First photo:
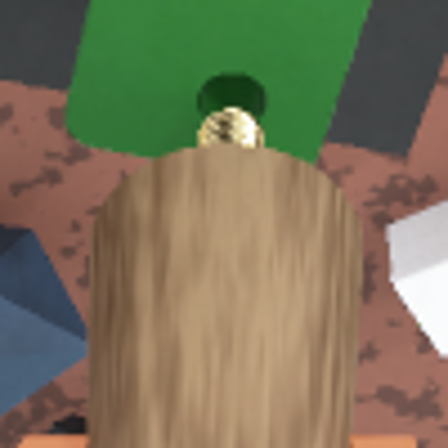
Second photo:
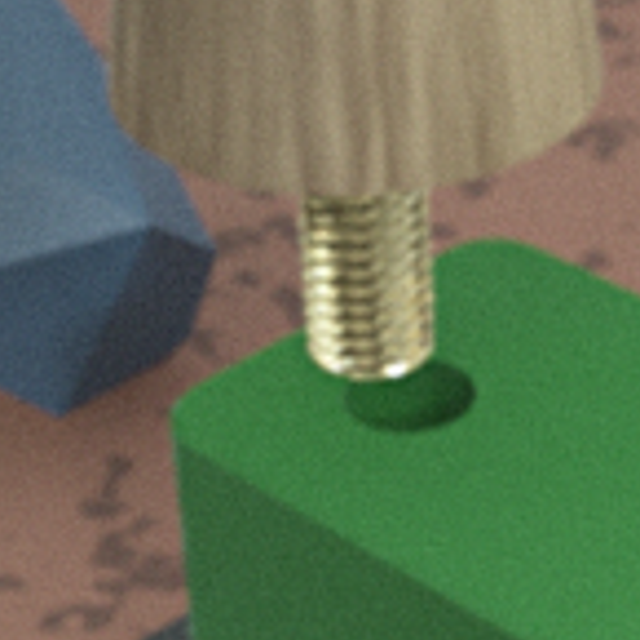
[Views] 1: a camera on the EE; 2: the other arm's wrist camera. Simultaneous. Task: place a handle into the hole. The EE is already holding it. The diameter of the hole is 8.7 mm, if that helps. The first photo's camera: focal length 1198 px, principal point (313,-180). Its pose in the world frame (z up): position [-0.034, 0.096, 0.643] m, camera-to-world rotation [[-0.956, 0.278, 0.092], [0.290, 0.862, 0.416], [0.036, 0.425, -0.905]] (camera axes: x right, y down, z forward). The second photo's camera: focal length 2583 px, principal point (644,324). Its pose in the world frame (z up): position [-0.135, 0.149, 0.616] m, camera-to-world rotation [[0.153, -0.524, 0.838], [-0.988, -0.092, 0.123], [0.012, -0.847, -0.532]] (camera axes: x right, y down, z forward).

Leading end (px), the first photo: (231,133)
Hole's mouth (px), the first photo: (232,101)
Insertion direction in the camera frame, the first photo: [-0.04, -0.42, 0.90]
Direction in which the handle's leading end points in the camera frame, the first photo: [-0.04, -0.42, 0.90]
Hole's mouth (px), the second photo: (409,394)
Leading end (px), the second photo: (371,348)
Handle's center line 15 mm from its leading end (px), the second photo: (360,139)
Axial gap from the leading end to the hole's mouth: 3 mm
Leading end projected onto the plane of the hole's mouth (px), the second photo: (373,383)
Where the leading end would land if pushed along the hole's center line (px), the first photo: (232,118)
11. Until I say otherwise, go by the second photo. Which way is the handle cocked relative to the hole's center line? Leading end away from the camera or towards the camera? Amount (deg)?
0.2 degrees away
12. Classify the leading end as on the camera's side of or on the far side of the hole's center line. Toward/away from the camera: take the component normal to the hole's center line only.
Far side
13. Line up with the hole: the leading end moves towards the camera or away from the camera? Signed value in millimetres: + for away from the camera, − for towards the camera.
-1
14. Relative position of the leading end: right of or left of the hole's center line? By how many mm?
2 mm left
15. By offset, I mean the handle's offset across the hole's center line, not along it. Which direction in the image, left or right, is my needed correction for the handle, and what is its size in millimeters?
Right, 2 mm
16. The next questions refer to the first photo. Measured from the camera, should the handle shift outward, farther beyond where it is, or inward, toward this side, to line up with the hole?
Inward
